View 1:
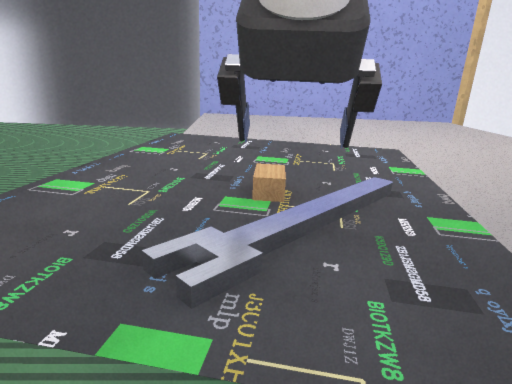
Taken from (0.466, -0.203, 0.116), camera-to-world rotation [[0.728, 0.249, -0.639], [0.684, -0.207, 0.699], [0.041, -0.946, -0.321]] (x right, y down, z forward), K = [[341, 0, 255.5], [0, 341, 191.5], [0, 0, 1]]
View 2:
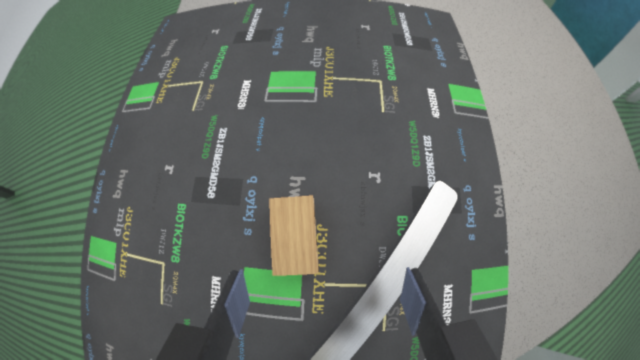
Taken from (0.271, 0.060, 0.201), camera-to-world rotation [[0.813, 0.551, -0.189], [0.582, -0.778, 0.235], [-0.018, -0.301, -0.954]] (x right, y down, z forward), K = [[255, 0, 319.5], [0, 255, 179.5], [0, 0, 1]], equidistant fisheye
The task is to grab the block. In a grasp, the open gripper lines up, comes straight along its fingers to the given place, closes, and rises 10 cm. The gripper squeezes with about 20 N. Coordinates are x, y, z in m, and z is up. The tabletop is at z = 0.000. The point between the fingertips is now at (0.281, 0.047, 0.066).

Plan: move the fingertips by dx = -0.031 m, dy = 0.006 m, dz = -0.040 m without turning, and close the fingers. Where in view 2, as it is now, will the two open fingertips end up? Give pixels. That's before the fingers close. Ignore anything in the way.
(234, 245) and (353, 246)

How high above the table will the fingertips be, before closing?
0.027 m

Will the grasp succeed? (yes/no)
yes

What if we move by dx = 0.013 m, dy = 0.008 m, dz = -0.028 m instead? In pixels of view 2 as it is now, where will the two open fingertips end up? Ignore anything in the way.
(283, 284) and (412, 279)

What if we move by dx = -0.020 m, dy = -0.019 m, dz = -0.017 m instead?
(213, 285) and (348, 290)

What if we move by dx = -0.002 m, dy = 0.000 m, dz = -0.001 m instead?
(244, 283) and (399, 282)

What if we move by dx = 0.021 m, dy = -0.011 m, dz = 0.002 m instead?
(264, 326) and (421, 320)

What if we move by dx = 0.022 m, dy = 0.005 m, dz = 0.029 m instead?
(275, 316) and (464, 301)

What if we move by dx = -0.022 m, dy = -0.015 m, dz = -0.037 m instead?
(226, 277) and (347, 280)

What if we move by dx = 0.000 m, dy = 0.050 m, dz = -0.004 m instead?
(302, 214) and (443, 209)
